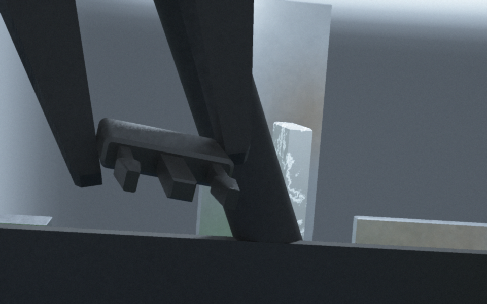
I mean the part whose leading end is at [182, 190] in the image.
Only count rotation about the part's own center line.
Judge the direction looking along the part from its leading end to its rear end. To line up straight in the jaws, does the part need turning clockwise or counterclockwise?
counterclockwise

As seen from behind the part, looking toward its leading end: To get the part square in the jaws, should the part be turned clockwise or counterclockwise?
clockwise

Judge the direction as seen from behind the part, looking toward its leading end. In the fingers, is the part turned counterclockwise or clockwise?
counterclockwise

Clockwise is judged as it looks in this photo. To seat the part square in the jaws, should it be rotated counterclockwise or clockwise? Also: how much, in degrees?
counterclockwise, 19°
